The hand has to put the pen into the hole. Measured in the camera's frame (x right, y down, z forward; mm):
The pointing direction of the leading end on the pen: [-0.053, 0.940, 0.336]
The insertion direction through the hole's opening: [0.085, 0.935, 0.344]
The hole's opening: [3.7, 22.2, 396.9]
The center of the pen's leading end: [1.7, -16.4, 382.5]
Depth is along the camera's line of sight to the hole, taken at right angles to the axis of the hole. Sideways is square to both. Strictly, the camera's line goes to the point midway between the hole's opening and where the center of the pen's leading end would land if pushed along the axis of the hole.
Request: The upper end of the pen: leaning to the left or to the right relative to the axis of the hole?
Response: Right

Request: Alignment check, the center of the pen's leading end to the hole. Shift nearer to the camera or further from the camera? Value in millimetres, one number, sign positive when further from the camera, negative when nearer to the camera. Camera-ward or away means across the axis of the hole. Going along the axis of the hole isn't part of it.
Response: 0.2

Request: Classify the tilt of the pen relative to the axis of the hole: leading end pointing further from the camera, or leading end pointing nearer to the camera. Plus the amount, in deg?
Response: 0.3° nearer

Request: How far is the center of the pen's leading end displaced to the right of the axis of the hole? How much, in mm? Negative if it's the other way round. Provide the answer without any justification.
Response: 1.5
